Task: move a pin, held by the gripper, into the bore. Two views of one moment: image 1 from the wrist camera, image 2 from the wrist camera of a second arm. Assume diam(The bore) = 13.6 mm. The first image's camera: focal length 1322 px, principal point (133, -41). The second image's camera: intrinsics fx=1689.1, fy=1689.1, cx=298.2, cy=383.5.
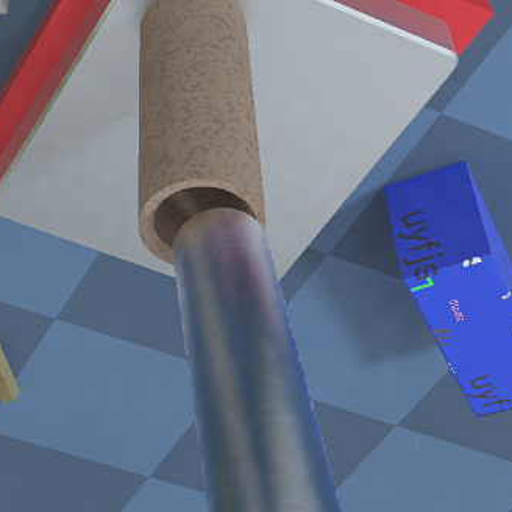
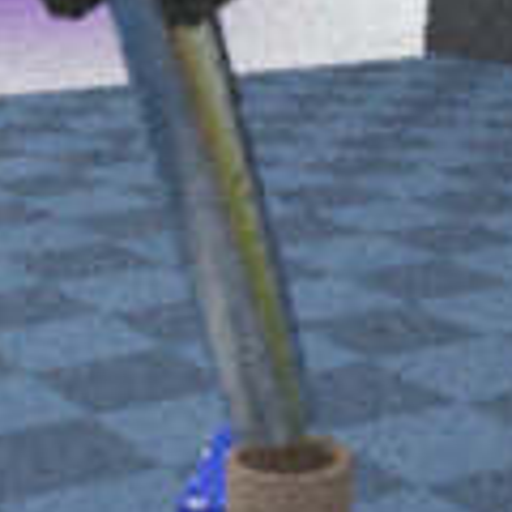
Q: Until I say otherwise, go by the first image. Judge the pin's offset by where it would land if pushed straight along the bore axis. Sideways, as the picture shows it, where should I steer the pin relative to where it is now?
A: Further left
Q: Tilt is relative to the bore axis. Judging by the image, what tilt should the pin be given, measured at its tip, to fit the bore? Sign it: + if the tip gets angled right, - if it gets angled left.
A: 4°
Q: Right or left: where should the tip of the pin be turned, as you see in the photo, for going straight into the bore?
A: right
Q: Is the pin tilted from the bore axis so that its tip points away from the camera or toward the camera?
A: away
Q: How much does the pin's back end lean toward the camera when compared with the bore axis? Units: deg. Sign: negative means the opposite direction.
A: 17
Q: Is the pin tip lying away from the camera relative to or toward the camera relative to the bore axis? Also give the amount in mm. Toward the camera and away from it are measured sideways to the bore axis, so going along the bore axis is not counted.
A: 0 mm
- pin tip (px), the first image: (220, 250)
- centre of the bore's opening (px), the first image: (202, 225)
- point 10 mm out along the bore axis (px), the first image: (204, 281)
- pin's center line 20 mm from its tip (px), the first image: (237, 335)
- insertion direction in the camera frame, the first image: [0.01, -0.57, 0.82]
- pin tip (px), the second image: (274, 421)
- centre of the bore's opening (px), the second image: (288, 455)
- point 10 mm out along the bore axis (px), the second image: (287, 387)
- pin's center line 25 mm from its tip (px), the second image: (232, 266)
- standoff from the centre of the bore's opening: 5 mm
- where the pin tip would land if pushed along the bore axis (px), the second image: (275, 452)
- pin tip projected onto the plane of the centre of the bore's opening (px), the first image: (219, 225)
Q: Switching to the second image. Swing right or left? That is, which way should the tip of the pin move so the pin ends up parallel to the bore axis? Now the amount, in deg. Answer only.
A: 12 degrees left
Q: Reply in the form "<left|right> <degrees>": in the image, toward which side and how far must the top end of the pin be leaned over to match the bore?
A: right 12
